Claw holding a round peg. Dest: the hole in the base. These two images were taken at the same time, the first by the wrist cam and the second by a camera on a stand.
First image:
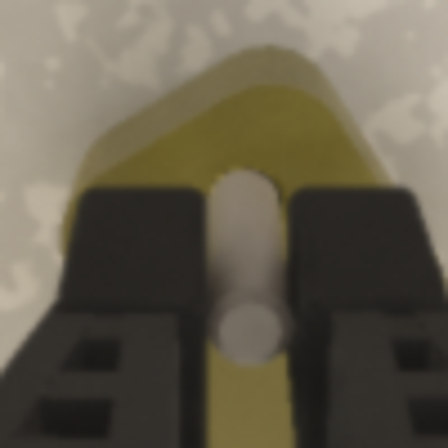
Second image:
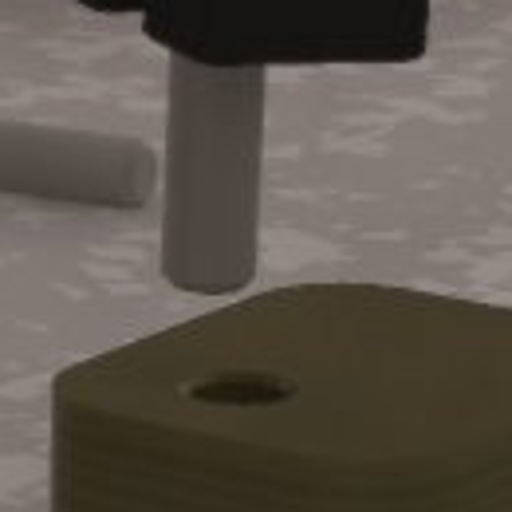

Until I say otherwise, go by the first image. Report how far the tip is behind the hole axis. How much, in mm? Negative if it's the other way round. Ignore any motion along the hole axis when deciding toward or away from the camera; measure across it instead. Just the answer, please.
-2.6
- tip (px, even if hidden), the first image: (243, 200)
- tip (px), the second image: (207, 286)
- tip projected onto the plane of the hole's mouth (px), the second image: (205, 393)
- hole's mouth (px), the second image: (238, 387)
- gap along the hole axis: 7.3 mm
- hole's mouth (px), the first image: (247, 203)
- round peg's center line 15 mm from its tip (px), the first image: (246, 260)
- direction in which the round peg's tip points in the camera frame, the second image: [-0.05, 0.95, 0.30]
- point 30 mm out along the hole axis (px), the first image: (251, 319)
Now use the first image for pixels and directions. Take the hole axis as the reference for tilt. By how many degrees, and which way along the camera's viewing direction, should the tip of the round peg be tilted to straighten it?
2° away from the camera
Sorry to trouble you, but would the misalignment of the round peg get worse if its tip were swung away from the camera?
No
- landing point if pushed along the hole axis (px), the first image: (242, 177)
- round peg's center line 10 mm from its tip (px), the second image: (214, 135)
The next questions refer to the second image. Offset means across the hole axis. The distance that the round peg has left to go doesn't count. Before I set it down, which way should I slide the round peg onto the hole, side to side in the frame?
Right
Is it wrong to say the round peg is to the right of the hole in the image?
Yes
